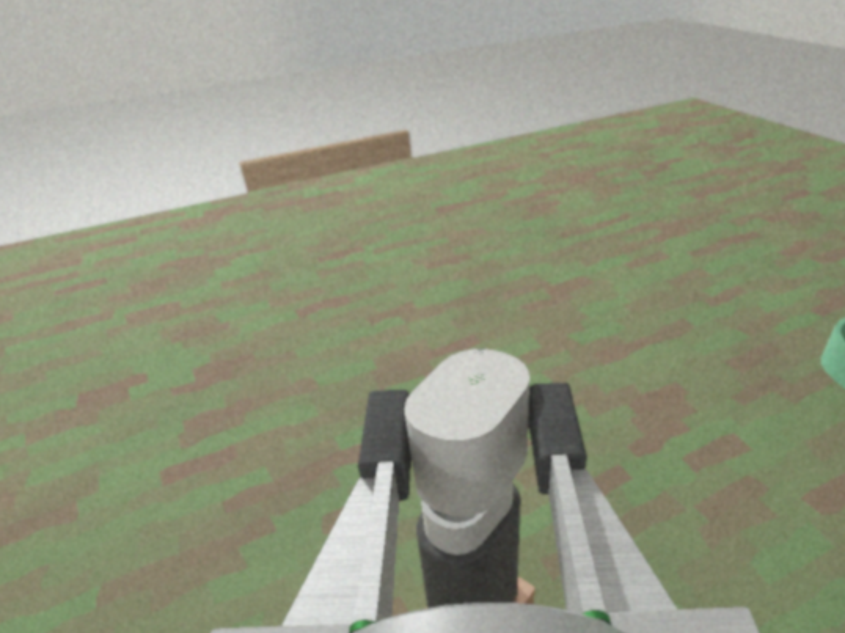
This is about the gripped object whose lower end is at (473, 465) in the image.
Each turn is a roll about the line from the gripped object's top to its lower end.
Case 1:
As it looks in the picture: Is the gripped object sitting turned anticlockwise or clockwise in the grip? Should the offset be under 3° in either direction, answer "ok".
Clockwise
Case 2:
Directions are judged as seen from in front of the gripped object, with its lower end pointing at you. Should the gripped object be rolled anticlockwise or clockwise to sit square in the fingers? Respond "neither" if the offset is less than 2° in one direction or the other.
Clockwise
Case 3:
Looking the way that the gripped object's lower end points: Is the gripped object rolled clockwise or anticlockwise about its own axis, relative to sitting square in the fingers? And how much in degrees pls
32° clockwise
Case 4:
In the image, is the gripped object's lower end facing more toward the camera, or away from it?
Away
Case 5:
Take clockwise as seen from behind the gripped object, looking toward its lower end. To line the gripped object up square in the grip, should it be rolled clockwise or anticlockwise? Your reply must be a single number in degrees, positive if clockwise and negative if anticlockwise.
-32
